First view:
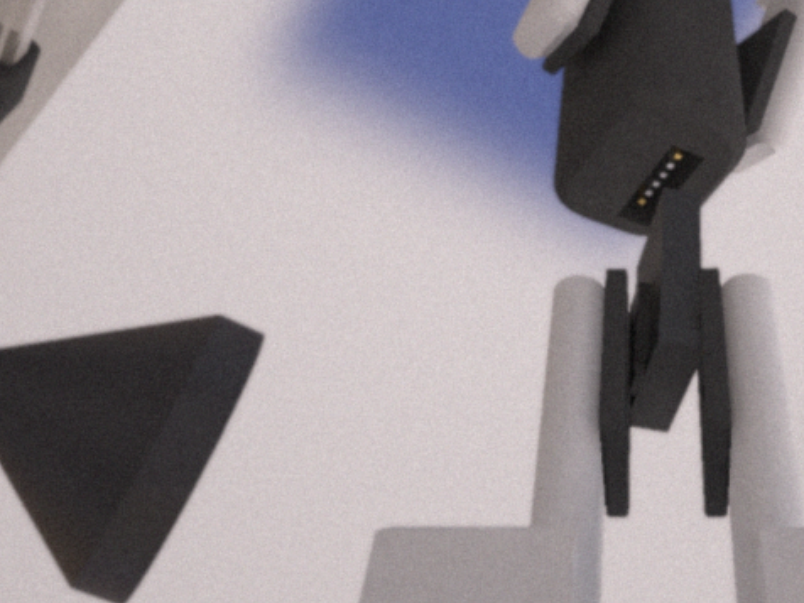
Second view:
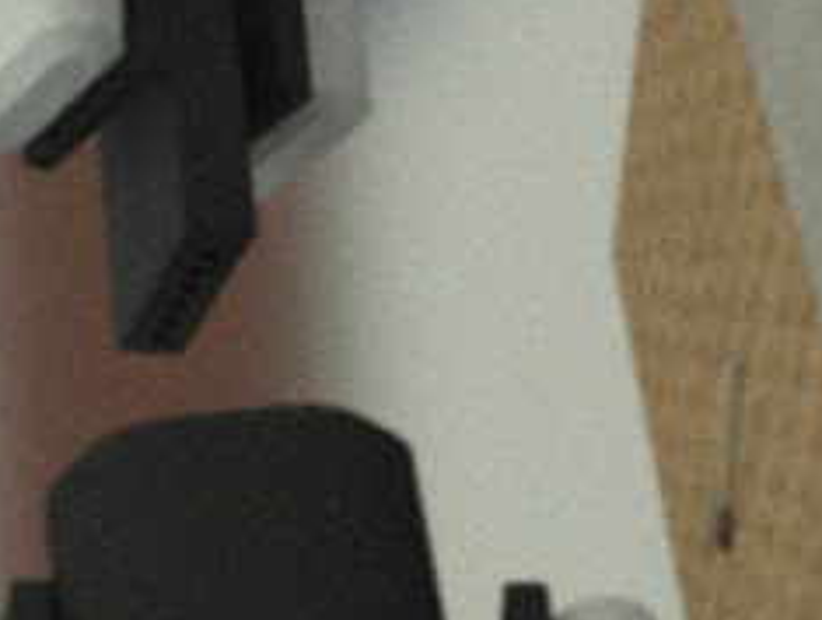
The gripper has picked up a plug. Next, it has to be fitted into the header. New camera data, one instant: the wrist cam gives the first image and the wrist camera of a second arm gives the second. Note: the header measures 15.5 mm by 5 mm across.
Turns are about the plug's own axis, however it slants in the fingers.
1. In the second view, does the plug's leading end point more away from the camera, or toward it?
toward
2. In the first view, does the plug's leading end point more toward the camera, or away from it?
away
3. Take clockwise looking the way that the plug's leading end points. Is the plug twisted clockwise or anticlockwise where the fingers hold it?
clockwise
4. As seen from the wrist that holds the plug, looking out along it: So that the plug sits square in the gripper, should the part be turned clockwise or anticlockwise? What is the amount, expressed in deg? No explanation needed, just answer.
anticlockwise, 14 degrees
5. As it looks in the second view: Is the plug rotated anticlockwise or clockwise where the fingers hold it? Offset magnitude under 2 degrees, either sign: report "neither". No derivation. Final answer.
anticlockwise
